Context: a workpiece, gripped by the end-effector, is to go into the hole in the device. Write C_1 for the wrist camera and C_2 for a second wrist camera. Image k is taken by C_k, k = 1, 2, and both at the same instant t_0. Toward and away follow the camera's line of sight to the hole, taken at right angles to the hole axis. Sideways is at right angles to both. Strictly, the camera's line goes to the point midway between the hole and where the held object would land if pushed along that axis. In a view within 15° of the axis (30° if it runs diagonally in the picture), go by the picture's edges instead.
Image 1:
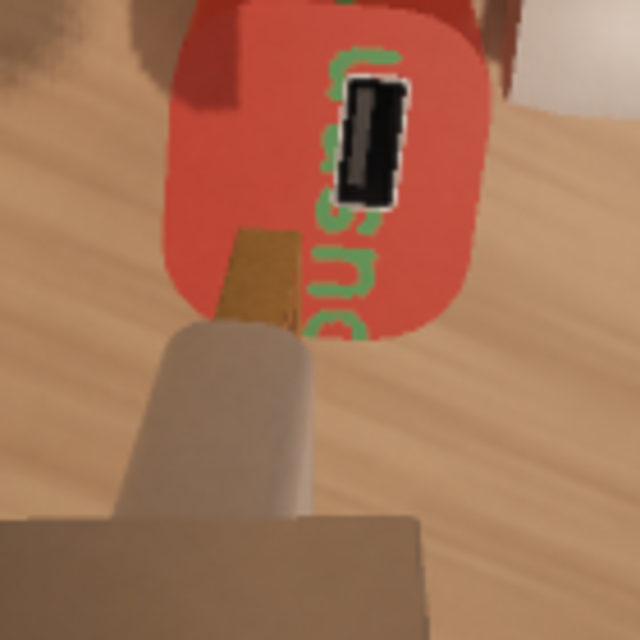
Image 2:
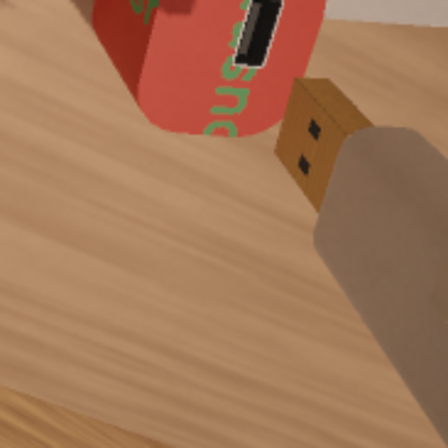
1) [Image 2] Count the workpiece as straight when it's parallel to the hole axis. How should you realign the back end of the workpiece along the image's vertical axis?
Tilt it up
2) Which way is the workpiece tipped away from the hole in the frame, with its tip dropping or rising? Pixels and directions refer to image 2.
rising
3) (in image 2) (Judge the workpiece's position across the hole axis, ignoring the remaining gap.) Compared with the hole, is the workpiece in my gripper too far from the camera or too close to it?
It's too close to the camera.
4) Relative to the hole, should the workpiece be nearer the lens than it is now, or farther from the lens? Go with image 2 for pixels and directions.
Farther
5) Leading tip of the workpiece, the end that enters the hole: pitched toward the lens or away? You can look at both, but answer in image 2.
Away
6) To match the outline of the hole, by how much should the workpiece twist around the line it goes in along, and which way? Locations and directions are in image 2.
Clockwise, 4°.
